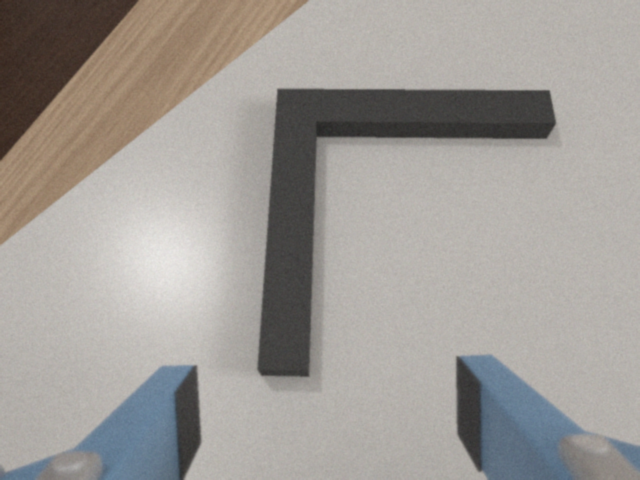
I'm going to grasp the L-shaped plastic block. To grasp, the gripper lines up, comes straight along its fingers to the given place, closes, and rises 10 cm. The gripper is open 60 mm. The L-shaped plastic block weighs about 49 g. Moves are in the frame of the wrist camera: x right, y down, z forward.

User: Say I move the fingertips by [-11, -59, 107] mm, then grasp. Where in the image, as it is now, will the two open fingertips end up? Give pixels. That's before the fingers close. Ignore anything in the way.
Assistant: [228, 192] and [368, 187]

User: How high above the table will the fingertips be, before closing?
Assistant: 11 mm

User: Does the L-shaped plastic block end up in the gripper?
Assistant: Yes.

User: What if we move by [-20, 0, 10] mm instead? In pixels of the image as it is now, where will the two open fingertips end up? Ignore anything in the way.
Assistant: [127, 392] and [366, 384]

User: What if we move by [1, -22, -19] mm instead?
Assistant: [181, 320] and [483, 309]
